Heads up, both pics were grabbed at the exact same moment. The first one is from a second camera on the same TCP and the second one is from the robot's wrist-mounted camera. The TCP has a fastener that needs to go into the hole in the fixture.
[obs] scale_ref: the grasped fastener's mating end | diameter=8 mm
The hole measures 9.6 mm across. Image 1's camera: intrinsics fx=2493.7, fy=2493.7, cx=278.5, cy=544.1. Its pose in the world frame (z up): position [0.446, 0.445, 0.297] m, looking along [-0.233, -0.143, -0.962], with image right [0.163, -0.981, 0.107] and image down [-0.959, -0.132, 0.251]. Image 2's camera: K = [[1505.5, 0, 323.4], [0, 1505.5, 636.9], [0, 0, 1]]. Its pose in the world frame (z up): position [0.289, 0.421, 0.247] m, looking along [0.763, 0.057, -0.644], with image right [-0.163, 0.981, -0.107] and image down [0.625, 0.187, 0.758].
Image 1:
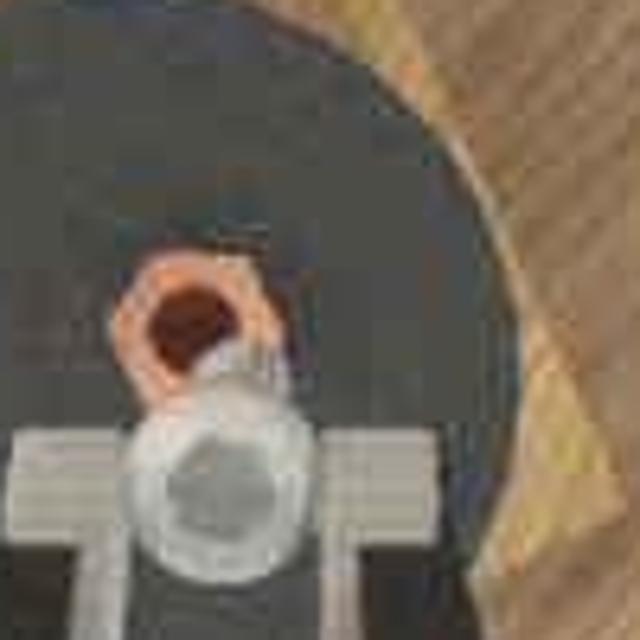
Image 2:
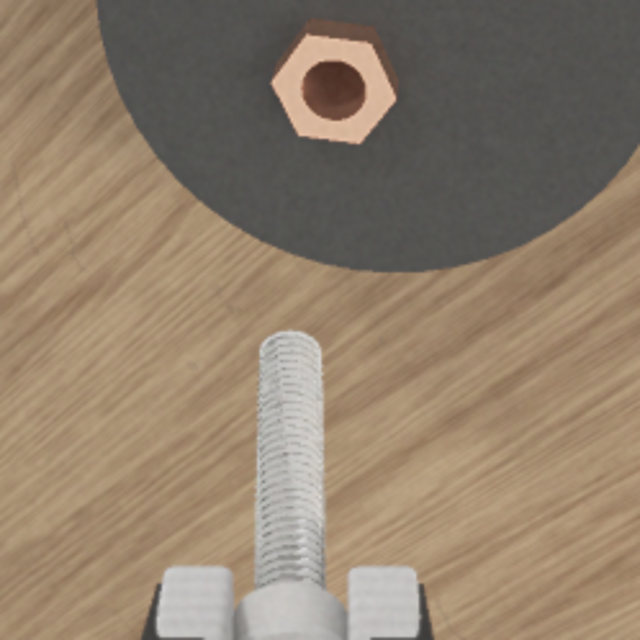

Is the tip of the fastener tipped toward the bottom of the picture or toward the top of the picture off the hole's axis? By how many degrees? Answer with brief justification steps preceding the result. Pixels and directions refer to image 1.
Tip at [242, 385]
30 mm back along its center line: [229, 443]
If it were straight, that would be at [282, 468]
The difference has a component of 24.5 px toward the top of the picture
At about 14.1 px/mm, that's 24.5 / 14.1 = 1.7 mm
Its rear end leans asin(1.7 / 30) = 3° that way, so its tip points toward the bottom of the picture
Answer: 3° down
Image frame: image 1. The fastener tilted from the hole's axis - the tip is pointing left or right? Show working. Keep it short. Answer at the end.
Tip at [242, 385]
30 mm back along its center line: [229, 443]
If it were straight, that would be at [282, 468]
The difference has a component of 51.7 px left
At about 14.37 px/mm, that's 51.7 / 14.37 = 3.6 mm
Its rear end leans asin(3.6 / 30) = 7° that way, so its tip points right
Answer: right
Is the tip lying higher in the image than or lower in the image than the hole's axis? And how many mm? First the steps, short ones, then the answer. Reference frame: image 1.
Tip at [242, 385], hole at [194, 331]
Gap along the axis ≈ 53.9 mm
Pushed straight in, it lands at [193, 285]
Its miss has a component of 46.7 px toward the top of the picture
Scale that way ≈ 9.72 px/mm
Offset = 46.7 / 9.72 = 4.8 mm
Answer: 4.8 mm higher
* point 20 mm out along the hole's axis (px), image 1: [210, 367]
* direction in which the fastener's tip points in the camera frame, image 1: [0.01, -0.20, 0.98]
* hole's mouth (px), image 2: [333, 90]
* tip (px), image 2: [290, 353]
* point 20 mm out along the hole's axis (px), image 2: [318, 167]
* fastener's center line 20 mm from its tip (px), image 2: [290, 470]
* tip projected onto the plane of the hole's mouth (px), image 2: [334, 120]
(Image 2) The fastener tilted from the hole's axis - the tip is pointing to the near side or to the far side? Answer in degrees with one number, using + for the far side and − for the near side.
-2
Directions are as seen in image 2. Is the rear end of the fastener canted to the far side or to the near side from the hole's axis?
far side
